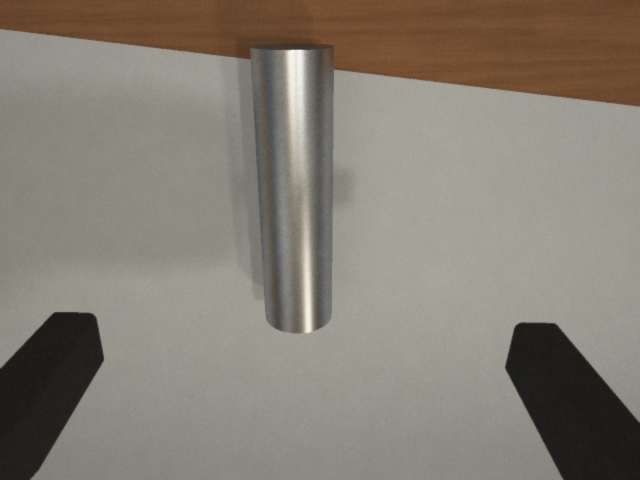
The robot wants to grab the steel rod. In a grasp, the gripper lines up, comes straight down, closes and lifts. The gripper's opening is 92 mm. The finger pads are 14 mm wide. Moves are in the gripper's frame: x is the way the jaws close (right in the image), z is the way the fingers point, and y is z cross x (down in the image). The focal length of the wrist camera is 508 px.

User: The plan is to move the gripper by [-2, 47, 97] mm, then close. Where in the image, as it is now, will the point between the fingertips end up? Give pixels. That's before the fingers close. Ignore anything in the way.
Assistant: [303, 296]

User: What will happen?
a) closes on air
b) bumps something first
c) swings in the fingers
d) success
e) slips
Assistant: c
